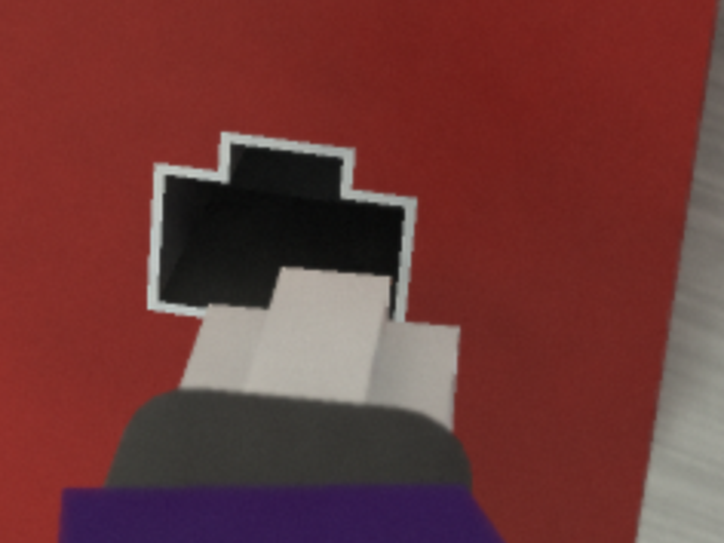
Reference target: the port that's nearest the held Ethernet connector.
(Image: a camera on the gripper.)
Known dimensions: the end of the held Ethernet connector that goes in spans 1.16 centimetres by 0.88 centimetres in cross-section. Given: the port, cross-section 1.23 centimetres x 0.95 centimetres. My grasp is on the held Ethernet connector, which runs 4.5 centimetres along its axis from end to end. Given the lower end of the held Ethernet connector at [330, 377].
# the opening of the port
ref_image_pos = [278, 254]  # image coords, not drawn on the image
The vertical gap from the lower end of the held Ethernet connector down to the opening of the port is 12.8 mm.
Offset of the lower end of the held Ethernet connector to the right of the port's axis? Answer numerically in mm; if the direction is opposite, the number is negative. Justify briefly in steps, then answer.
Tip at [330, 377], port at [278, 254]
Gap along the axis ≈ 12.8 mm
Pushed straight in, it lands at [373, 261]
Its miss has a component of 90.3 px right
Scale that way ≈ 19.8 px/mm
Offset = 90.3 / 19.8 = 4.6 mm
So: 4.6
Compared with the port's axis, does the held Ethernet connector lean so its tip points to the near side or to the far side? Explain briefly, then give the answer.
If it were straight, the held Ethernet connector would be seen about 29° from end-on
It's seen about 26° from end-on
Its tail end leans 29 - 26 = 3° to the near side, so its tip points to the far side
So: Far side
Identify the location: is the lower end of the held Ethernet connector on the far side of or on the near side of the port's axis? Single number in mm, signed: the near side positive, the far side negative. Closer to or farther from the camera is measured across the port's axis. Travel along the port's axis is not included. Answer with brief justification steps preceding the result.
Tip at [330, 377], port at [278, 254]
Gap along the axis ≈ 12.8 mm
Pushed straight in, it lands at [373, 261]
Its miss has a component of 29.2 px to the near side
Scale that way ≈ 17.59 px/mm
Offset = 29.2 / 17.59 = 1.7 mm
So: 1.7
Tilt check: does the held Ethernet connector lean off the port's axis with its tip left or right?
Left
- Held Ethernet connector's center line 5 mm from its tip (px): [318, 425]
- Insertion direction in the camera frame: [0.28, -0.46, 0.84]
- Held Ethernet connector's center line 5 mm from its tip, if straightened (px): [311, 427]
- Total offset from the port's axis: 4.9 mm
